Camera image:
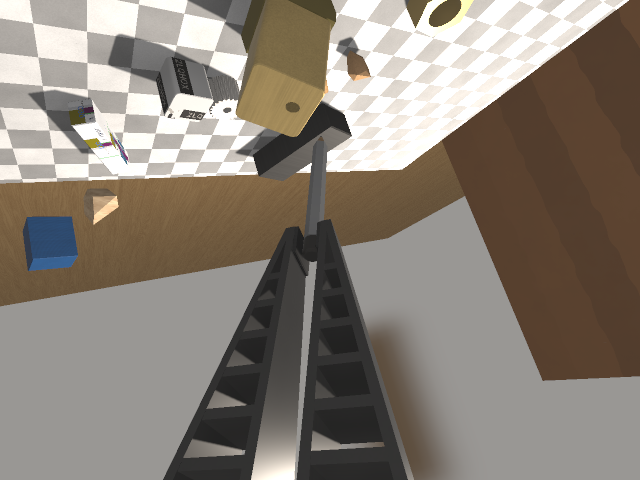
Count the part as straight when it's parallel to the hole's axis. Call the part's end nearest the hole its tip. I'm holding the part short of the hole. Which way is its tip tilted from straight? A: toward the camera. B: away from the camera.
B

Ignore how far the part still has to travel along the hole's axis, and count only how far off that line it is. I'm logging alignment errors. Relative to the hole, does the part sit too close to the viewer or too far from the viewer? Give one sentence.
It sits too close to the viewer.

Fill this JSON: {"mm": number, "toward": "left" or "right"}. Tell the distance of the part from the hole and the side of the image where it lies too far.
{"mm": 18.4, "toward": "right"}

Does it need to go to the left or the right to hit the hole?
left

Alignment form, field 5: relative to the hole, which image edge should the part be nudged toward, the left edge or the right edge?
Left edge
